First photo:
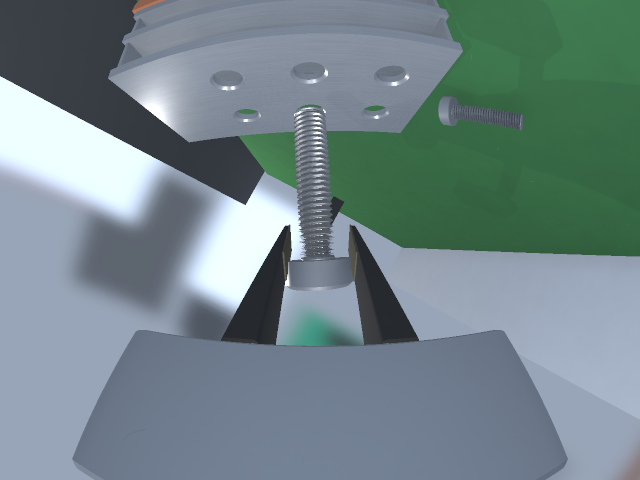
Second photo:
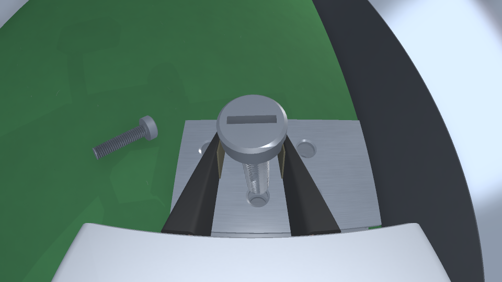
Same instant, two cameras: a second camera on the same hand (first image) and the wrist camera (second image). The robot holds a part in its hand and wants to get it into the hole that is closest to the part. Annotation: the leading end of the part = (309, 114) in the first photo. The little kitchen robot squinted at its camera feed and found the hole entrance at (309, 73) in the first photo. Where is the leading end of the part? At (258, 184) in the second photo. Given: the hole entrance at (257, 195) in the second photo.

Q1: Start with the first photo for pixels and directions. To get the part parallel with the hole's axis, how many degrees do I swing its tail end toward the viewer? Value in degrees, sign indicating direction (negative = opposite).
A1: -1.6
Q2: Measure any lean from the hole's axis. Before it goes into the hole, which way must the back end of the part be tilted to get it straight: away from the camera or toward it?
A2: The back end must be tilted 1.6° away from the camera.
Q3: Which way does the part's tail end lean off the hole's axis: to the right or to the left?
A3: Right
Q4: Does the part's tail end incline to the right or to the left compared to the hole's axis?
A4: Right
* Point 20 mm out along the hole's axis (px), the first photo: (309, 97)
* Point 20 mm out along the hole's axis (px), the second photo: (257, 189)
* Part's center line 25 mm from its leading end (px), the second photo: (257, 174)
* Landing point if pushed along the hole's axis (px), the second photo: (258, 195)
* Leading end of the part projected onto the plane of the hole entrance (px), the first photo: (308, 73)
